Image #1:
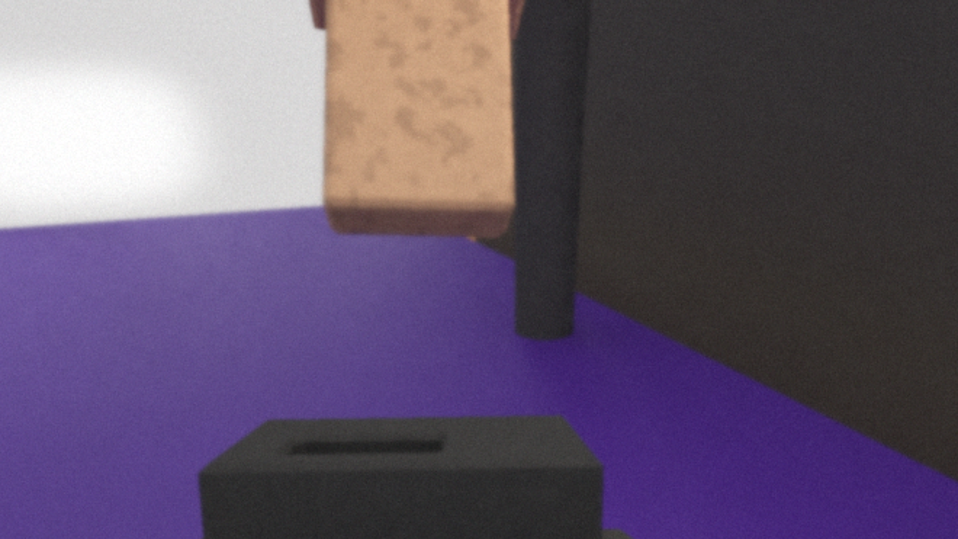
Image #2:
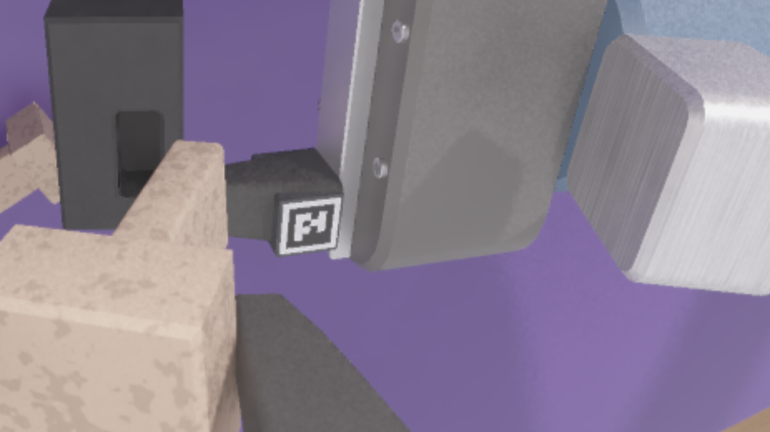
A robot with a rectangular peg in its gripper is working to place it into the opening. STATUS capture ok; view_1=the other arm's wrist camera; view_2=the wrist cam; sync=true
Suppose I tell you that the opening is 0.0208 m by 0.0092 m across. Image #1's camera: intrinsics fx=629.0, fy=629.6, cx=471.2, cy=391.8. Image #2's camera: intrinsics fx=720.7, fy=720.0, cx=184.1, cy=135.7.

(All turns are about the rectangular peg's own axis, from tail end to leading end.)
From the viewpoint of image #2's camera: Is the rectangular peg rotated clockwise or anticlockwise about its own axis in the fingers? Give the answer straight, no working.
Anticlockwise

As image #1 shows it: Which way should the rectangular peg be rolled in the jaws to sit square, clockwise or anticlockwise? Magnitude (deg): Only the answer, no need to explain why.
Anticlockwise, 4.3°

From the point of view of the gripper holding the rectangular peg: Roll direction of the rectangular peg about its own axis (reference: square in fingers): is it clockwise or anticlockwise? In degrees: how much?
Anticlockwise, 4.3°

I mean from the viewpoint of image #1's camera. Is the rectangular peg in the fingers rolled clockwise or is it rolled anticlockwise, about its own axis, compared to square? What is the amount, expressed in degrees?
Clockwise, 4.3°
